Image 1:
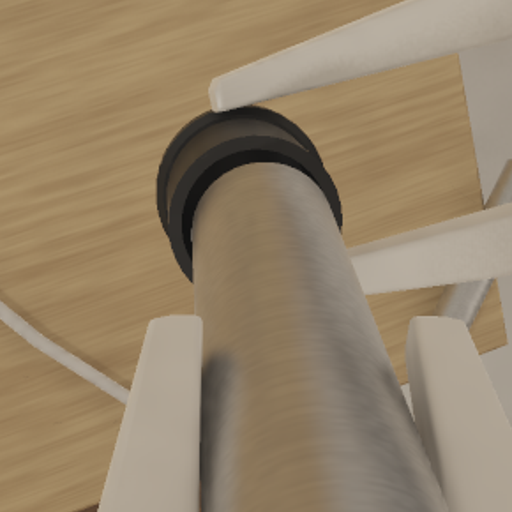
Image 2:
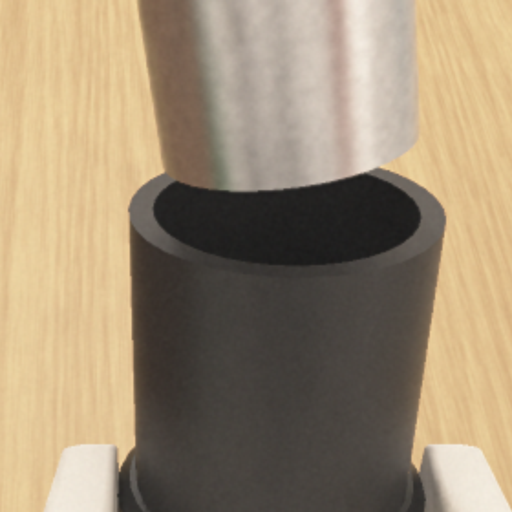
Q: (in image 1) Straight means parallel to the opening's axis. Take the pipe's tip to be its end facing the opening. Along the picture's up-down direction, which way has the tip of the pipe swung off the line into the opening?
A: Upward
